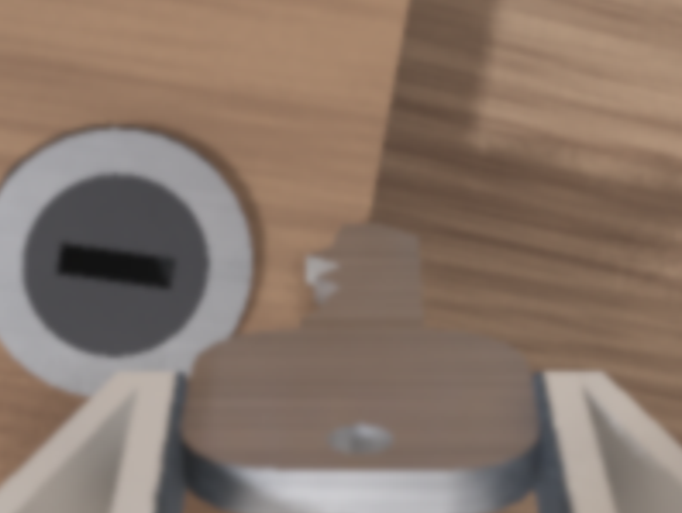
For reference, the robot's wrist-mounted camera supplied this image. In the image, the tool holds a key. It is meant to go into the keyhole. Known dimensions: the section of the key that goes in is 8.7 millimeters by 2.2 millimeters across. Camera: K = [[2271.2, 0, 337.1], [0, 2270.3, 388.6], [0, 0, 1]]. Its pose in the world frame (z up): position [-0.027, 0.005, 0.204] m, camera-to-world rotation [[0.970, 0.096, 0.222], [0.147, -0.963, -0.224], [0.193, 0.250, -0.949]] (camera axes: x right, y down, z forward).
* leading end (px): (360, 236)
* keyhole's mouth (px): (116, 266)
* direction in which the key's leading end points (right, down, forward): [0.01, -0.40, 0.91]

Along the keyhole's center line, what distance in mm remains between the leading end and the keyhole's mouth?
Hard to tell when looking along the axis: roughly 0 to 12 mm. A side view would settle it.
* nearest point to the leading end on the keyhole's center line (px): (122, 277)
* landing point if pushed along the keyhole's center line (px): (349, 225)

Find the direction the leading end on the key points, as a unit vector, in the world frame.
[0.17, 0.19, -0.97]

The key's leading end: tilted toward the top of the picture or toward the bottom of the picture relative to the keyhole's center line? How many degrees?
9° up

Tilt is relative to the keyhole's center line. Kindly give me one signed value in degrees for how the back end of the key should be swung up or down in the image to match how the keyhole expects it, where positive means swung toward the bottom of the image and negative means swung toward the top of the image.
-9°

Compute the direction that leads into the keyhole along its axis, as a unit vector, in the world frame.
[0.00, 0.00, -1.00]

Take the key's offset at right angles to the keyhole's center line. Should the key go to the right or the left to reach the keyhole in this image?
The left

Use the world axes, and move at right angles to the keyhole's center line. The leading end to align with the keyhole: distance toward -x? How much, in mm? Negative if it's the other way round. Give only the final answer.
18.0

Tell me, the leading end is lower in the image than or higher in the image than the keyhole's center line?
higher

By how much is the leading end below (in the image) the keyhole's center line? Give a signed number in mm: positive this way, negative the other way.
-2.5

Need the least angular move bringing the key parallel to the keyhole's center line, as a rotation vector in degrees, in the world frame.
[-11, 10, 0]

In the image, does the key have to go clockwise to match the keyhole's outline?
Yes.

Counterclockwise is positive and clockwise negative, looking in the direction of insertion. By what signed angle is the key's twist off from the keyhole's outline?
+11°

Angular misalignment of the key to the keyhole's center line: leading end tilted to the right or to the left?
right
